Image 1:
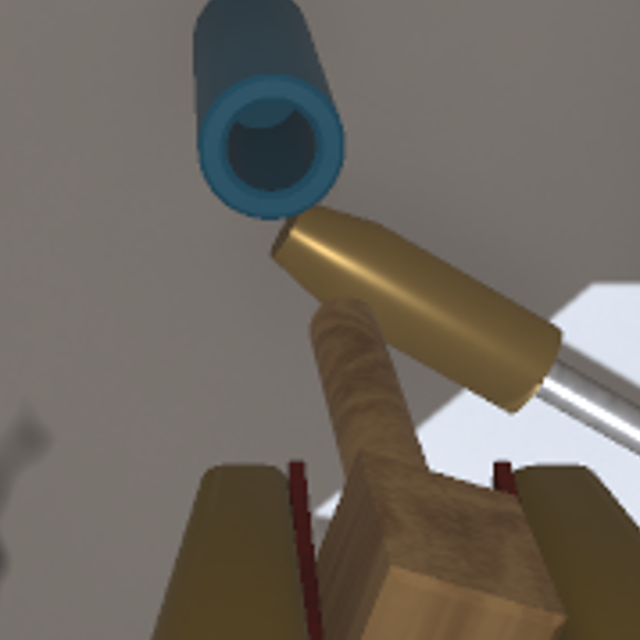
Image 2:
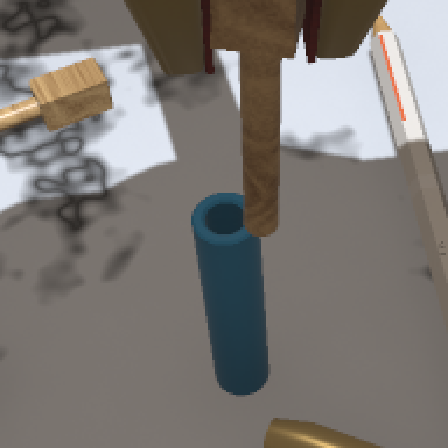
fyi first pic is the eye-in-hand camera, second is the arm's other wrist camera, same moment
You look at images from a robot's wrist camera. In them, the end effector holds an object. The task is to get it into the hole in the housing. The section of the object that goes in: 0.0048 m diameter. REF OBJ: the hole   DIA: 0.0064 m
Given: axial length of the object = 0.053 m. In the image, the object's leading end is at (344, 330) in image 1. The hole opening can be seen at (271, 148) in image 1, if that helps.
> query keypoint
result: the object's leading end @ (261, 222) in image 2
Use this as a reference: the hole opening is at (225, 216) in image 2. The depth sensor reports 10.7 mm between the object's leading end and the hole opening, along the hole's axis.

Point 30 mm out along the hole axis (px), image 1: (291, 248)
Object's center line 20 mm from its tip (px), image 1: (374, 433)
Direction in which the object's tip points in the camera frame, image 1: [-0.01, -0.40, 0.92]
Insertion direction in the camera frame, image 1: [0.01, -0.36, 0.93]
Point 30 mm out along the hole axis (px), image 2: (209, 73)
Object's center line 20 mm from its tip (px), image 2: (260, 128)
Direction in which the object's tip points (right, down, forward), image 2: [0.01, 0.53, 0.85]
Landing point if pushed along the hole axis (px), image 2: (264, 266)
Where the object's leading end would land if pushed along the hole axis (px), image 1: (334, 291)
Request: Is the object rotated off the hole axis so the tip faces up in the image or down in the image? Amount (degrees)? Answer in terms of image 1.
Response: 3 deg up
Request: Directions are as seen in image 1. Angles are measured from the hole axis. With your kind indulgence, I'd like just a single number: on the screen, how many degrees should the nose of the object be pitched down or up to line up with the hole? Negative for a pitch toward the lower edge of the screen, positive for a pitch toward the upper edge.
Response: -3°
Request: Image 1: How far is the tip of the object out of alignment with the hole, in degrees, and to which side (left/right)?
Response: 2 degrees, left
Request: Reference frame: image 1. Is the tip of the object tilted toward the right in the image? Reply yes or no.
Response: no
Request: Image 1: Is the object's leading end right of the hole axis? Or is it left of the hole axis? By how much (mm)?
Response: 4.7 mm right
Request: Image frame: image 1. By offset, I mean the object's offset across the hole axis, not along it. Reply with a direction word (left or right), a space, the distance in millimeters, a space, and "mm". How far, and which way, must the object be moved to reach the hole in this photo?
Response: left 4.7 mm
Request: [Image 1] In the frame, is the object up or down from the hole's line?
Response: It's down from the line in the frame.
